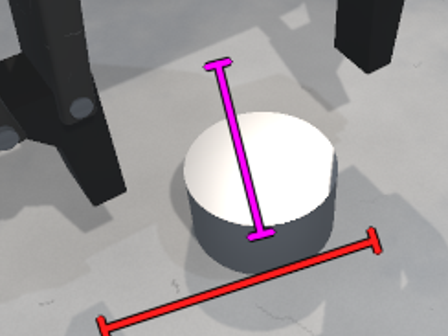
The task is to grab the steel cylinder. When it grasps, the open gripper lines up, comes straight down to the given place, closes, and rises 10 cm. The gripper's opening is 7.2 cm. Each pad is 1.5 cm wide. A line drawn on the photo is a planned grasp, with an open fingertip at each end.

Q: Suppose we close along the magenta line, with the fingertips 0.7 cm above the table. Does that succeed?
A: No.
